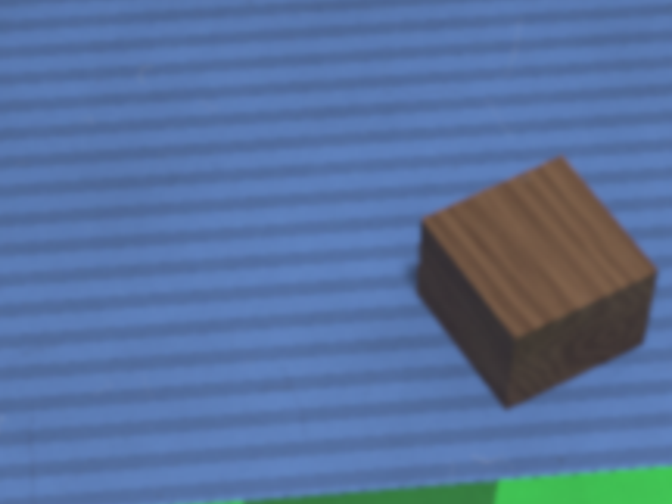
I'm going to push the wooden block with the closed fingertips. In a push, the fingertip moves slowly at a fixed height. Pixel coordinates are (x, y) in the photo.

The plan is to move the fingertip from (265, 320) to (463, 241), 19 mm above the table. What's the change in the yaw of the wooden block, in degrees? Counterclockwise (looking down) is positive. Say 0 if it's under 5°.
-22
